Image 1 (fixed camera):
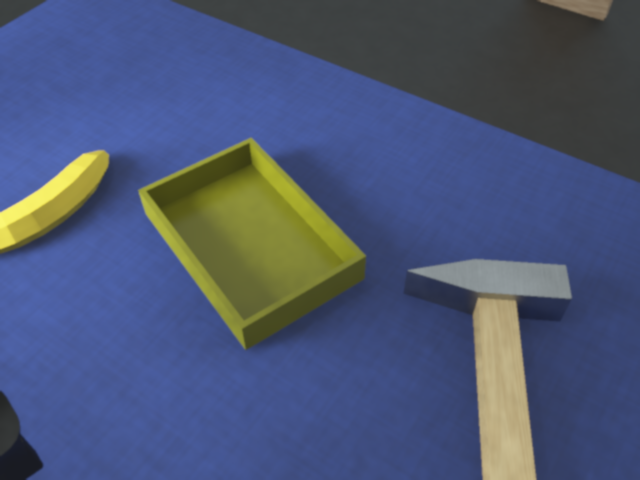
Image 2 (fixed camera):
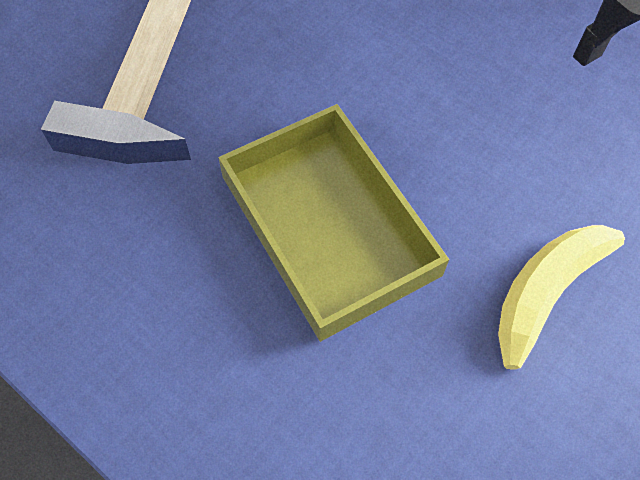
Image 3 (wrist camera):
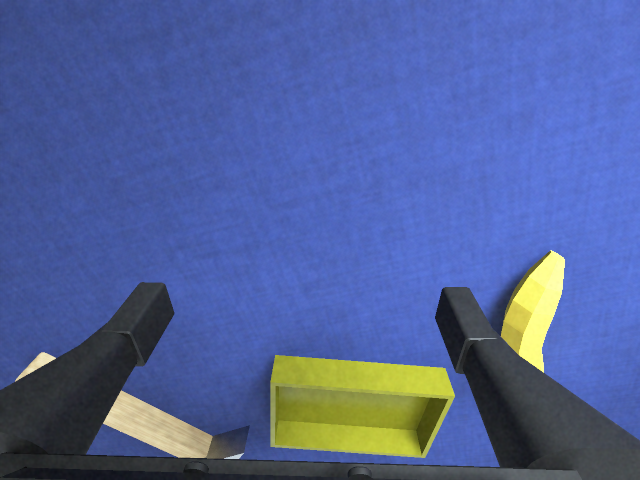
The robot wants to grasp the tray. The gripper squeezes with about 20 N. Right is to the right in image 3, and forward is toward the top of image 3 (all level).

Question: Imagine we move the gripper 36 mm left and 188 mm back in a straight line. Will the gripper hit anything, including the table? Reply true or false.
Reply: false
